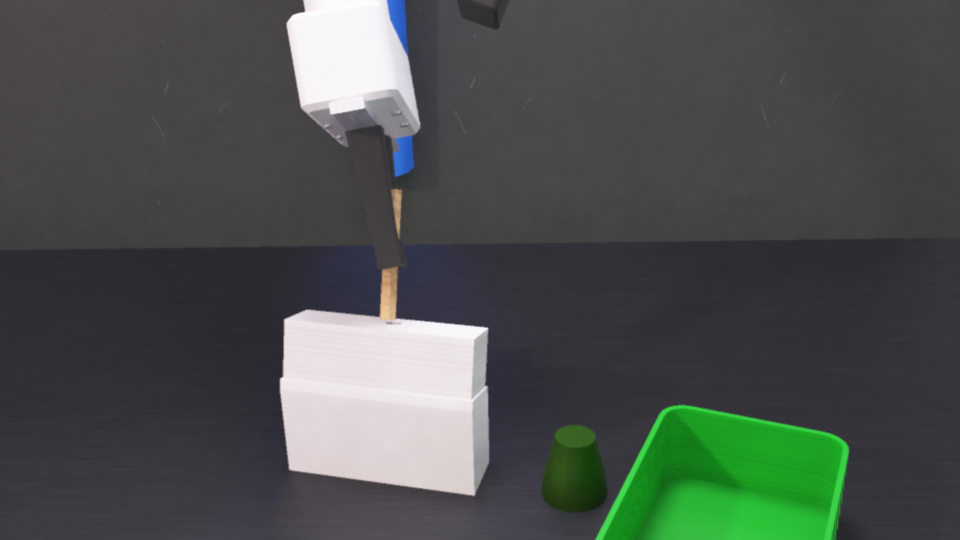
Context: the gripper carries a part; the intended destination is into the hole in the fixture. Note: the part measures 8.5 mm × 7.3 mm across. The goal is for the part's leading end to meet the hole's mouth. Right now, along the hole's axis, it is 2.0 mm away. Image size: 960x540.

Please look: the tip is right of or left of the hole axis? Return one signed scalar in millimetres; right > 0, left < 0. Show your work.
Tip at x=387, y=319, hole at x=393, y=323
Gap along the axis ≈ 2.0 mm
Pushed straight in, it lands at x=387, y=323
Its miss has a component of 6.3 px left
Scale that way ≈ 1.95 px/mm
Offset = 6.3 / 1.95 = 3.2 mm
=> -3.2
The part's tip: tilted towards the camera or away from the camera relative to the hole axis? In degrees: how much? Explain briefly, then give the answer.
If it were straight, the part would be seen about 78° from end-on
It's seen about 89° from end-on
Its back end leans 89 - 78 = 11° away from the camera, so its tip points towards the camera
=> towards, 11°
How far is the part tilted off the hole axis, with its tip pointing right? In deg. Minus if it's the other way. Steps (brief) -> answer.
Tip at x=387, y=319
50 mm back along its center line: x=392, y=222
If it were straight, that would be at x=391, y=223
The difference has a component of 1.2 px right
At about 1.96 px/mm, that's 1.2 / 1.96 = 0.6 mm
Its back end leans asin(0.6 / 50) = 1° that way, so its tip points left
=> -1
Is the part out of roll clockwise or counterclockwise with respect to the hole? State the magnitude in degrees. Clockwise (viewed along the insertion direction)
Hard to tell from this view: probably between 14° clockwise and 14° counterclockwise. A closer look or another angle would help.
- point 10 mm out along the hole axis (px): x=394, y=304
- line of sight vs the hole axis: 78°
